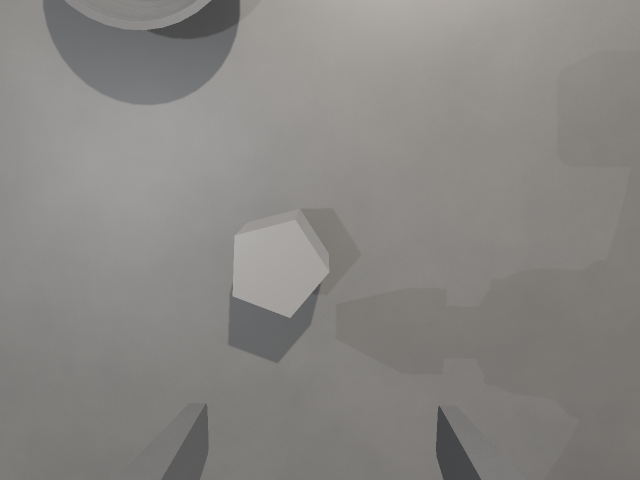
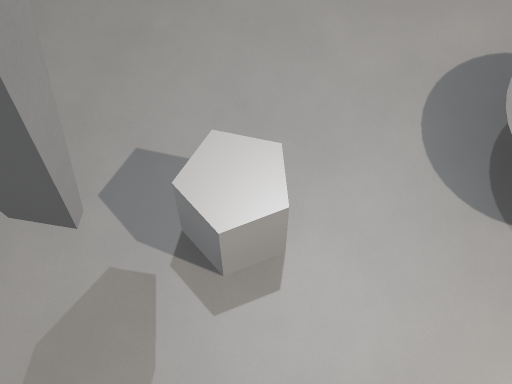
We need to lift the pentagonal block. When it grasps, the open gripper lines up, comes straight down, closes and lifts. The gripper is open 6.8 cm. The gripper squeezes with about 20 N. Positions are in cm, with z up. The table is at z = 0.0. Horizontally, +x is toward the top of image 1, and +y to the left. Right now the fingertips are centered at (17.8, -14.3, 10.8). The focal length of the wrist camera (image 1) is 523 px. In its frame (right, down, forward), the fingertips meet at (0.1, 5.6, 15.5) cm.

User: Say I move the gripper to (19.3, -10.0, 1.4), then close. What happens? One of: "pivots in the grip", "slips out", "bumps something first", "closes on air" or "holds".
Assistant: bumps something first

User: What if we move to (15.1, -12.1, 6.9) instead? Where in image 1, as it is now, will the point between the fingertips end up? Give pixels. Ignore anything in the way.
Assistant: (264, 437)

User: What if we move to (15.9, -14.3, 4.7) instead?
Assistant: (322, 390)
